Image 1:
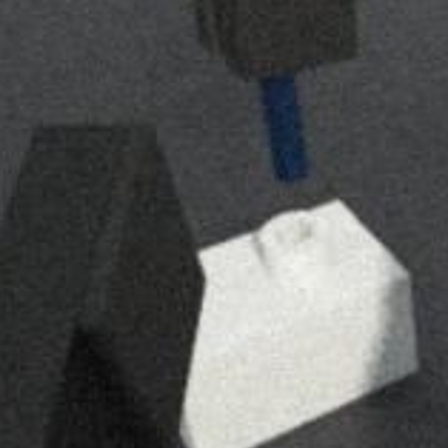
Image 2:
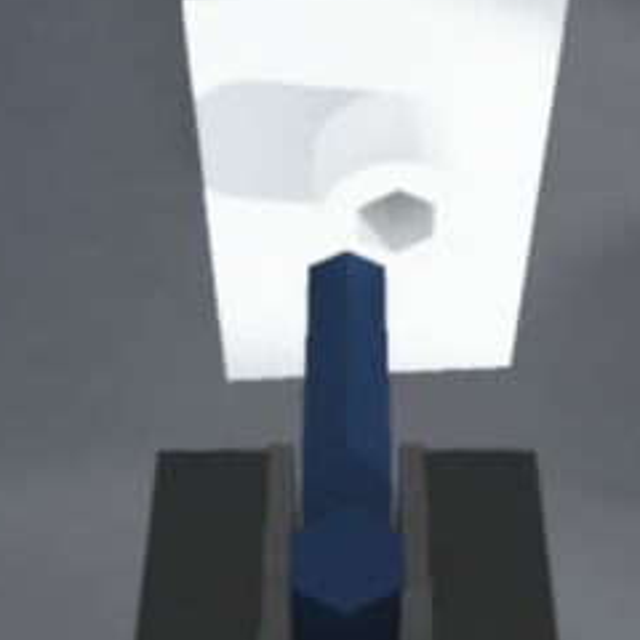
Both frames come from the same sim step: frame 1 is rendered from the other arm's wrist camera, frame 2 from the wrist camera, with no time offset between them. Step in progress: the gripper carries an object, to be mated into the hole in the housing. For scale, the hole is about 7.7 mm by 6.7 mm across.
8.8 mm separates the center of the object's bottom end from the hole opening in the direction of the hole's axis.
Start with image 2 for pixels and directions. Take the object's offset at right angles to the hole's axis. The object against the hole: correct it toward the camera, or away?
away
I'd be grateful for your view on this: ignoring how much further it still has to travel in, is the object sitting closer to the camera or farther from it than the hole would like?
closer
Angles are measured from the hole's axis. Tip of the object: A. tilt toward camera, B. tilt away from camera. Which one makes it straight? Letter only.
A
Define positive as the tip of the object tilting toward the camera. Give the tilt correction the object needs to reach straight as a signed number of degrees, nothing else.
2
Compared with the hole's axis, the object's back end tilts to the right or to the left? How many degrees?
left, 4°
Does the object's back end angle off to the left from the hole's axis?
yes
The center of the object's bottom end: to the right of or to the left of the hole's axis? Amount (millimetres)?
left, 4.4 mm
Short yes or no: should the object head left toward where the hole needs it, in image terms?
No
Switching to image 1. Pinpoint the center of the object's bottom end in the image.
[292, 176]
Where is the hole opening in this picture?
[295, 232]
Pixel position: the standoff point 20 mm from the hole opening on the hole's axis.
[280, 141]
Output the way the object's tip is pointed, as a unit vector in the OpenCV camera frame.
[0.05, 0.88, 0.47]
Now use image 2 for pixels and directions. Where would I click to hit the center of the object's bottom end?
[346, 278]
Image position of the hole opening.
[396, 222]
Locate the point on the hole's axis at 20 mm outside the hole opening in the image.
[419, 410]
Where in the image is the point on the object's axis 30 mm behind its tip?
[346, 611]
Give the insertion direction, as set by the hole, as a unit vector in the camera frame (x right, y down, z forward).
[-0.07, -0.82, 0.57]
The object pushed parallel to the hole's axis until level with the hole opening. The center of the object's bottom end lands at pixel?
[339, 199]
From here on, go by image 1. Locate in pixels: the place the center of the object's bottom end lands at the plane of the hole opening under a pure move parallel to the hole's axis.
[298, 214]
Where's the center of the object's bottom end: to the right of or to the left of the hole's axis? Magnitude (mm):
right, 1.2 mm
